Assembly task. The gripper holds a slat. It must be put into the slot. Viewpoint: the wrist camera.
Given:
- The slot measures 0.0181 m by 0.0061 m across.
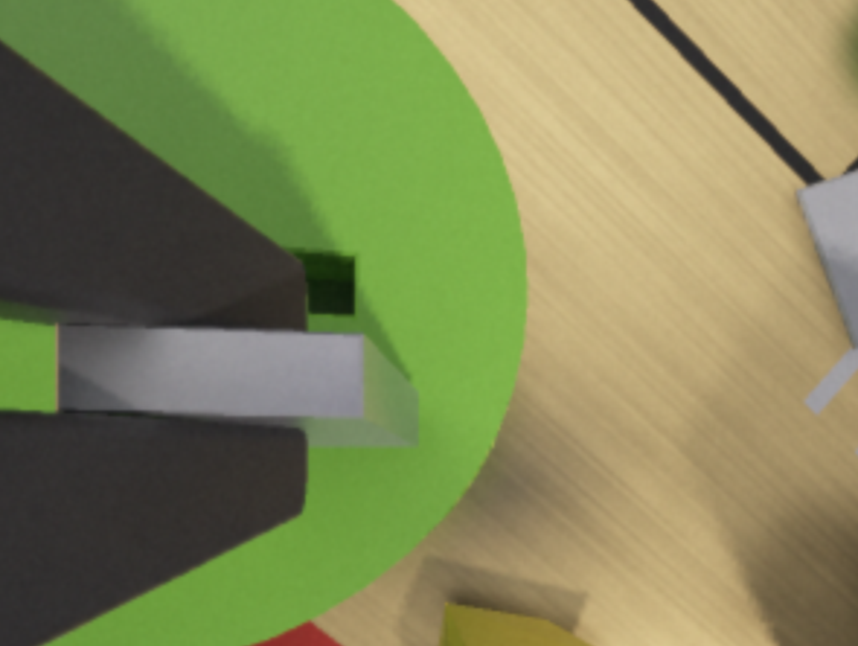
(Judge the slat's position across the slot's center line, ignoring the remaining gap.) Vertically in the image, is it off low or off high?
Low
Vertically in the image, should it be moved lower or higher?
Higher
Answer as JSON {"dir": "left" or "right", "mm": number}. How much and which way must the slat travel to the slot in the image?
{"dir": "left", "mm": 6.5}
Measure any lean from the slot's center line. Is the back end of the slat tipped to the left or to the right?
left
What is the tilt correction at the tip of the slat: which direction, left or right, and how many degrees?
Left, 2°
